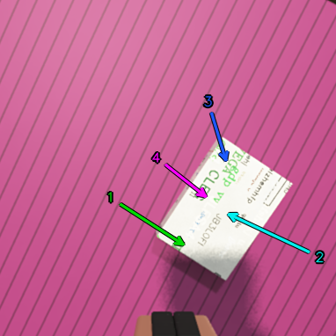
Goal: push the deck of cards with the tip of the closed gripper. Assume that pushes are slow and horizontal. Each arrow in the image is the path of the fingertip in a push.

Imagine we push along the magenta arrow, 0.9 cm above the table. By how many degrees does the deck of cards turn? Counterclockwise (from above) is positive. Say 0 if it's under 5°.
0
